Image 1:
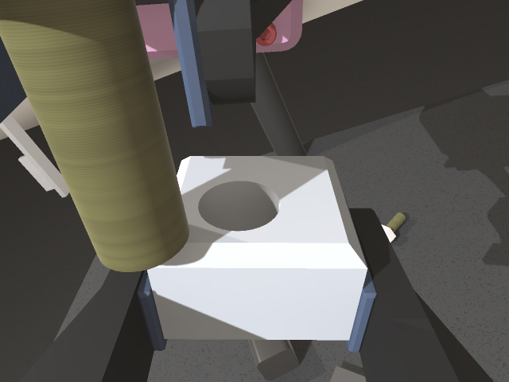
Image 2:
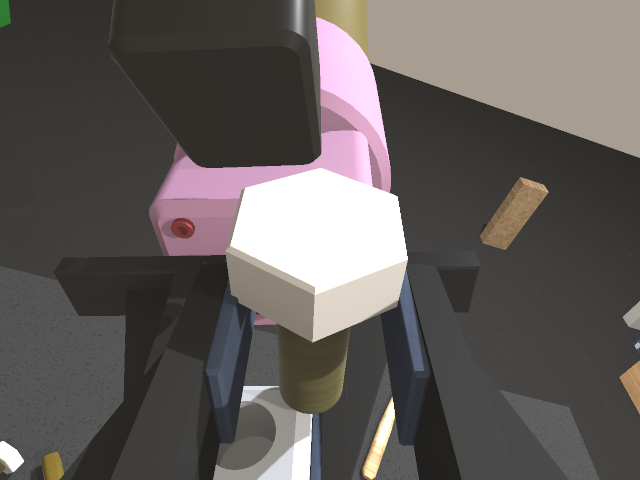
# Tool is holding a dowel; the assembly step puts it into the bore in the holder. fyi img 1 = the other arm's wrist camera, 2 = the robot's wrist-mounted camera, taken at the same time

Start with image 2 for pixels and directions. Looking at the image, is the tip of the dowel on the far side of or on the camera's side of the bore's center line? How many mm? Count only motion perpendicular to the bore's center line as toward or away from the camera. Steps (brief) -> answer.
Image 2: tip at (310, 385), bore at (240, 433)
Image 1: tip at (145, 241), bore at (239, 203)
Let g be the gap along the axis, d the offset away from image 2's camera, and s the offset to the right in image 2
s ≈ 12.0 mm
In image 2 it looks 2.6 mm out along the axis: 0.5 g + 0.86 d - 0.14 s = 2.6
In image 1 it looks -3.9 mm out along the axis: 0.79 g - 0.59 d - 0.13 s = -3.9
Solving: g = 0.5 mm, d = 4.7 mm
Answer: far side, 4.7 mm
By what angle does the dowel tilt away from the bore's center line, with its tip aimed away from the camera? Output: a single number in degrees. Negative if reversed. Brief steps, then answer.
Tip at (310, 385)
30 mm back along its center line: (317, 248)
If it were straight, that would be at (296, 243)
The difference has a component of 8.8 px towards the camera
At about 5.6 px/mm, that's 8.8 / 5.6 = 1.6 mm
Its tail end leans asin(1.6 / 30) = 3° that way, so its tip points away from the camera
Answer: 3
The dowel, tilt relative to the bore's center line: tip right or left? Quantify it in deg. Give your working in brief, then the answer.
Tip at (310, 385)
30 mm back along its center line: (317, 248)
If it were straight, that would be at (296, 243)
The difference has a component of 18.3 px right
At about 8.41 px/mm, that's 18.3 / 8.41 = 2.2 mm
Its tail end leans asin(2.2 / 30) = 4° that way, so its tip points left
Answer: left, 4 degrees
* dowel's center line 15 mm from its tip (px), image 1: (103, 116)
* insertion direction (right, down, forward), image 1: [0.00, 0.81, 0.58]
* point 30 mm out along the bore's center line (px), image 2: (196, 294)
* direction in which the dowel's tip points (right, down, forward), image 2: [-0.04, 0.74, 0.67]
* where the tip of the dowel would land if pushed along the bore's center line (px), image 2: (311, 387)
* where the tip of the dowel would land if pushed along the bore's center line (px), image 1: (146, 245)
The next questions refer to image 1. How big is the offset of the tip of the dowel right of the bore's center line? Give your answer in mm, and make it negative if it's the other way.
-11.7
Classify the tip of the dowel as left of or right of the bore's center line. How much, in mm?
left, 11.7 mm
